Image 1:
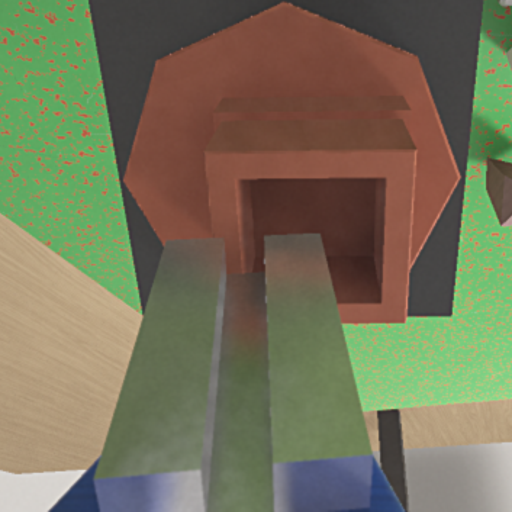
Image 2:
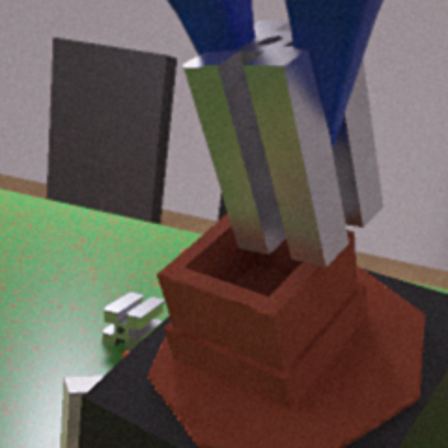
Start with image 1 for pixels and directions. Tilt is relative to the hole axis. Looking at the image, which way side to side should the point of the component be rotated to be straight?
Right

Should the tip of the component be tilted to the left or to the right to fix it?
The tip should be tilted to the right.

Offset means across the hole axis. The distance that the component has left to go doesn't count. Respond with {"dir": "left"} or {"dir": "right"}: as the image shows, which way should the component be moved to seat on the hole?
{"dir": "right"}

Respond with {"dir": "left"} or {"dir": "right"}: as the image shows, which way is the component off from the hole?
{"dir": "left"}

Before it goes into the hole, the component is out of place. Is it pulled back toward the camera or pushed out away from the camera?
Pushed out

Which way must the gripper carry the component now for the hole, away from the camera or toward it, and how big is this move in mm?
Toward the camera, 12 mm.

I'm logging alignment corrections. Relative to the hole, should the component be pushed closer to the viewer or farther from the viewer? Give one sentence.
It should be pushed closer to the viewer.
